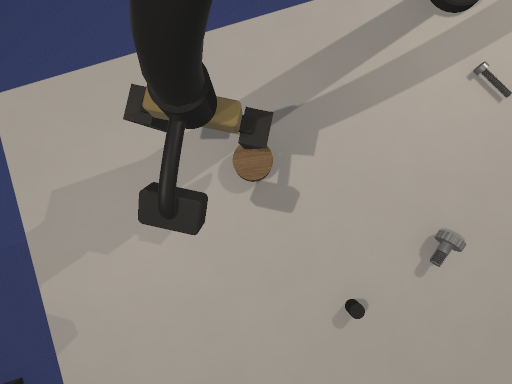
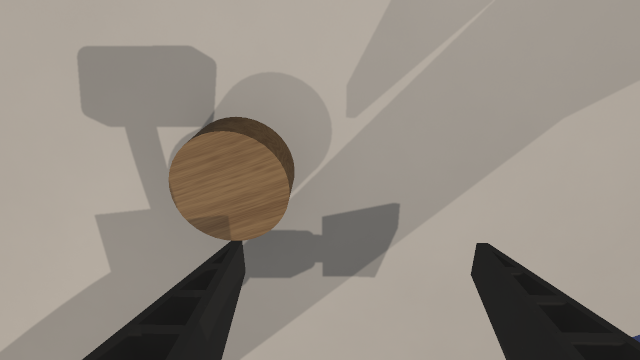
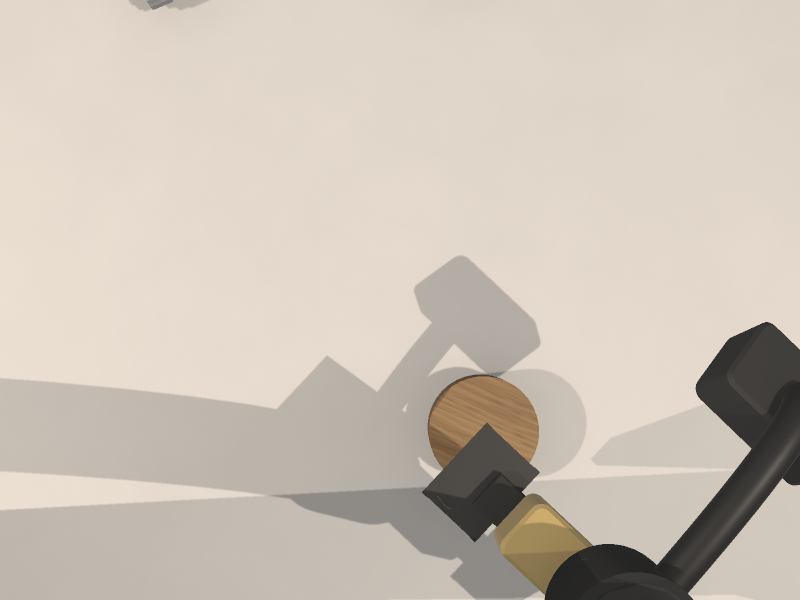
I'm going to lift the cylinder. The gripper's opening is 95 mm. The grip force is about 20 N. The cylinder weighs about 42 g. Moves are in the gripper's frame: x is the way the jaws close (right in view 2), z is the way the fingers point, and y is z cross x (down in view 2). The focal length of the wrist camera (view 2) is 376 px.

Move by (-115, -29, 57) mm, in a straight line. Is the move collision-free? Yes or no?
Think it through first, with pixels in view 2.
Path of the gripper's tip: (357, 257) to (136, 145)
Height above the table: 60 mm to 3 mm
After 91 mm, a finger hits the cylinder at (289, 185).
Answer: No
